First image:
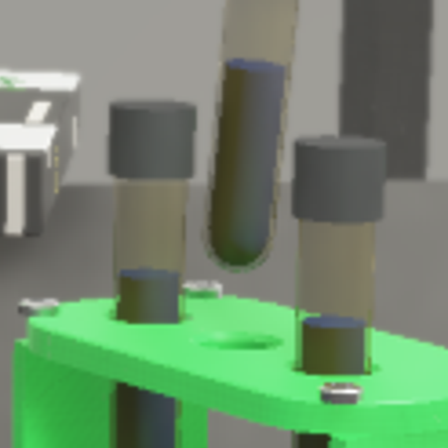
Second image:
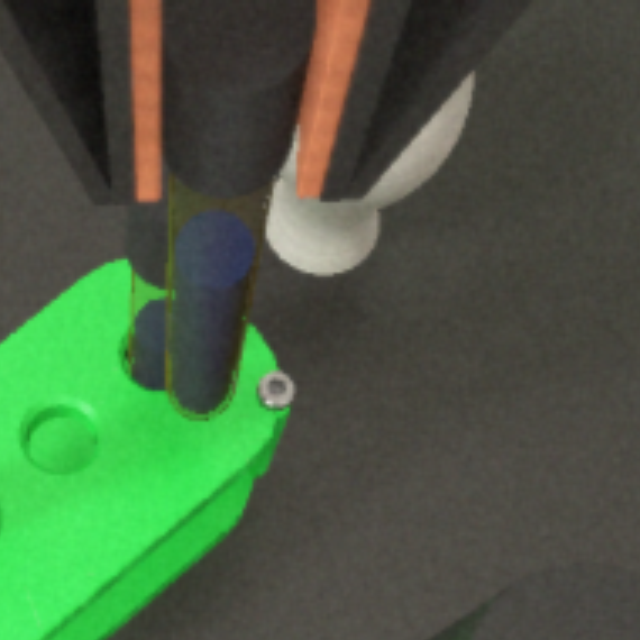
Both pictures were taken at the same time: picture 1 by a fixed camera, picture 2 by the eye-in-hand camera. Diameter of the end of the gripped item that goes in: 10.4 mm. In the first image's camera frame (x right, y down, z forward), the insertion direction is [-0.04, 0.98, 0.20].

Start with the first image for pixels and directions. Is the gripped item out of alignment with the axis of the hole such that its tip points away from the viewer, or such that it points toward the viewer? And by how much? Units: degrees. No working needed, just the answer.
Away, 4 deg

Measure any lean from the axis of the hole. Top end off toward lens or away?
toward

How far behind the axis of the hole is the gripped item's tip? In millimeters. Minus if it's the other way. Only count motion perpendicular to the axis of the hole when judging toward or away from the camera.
21.3

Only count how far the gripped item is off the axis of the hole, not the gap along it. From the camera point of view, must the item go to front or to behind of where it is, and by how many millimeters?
To front, 21.3 mm
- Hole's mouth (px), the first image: (237, 340)
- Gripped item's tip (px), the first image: (234, 270)
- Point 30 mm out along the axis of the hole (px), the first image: (243, 129)
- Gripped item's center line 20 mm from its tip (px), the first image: (248, 137)
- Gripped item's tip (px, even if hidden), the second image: (199, 400)
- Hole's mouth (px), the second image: (61, 435)
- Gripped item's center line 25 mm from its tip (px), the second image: (211, 285)
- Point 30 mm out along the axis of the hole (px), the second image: (46, 289)
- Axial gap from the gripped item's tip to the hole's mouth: 6.3 mm
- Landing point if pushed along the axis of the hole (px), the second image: (194, 425)
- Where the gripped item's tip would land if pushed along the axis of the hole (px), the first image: (233, 313)
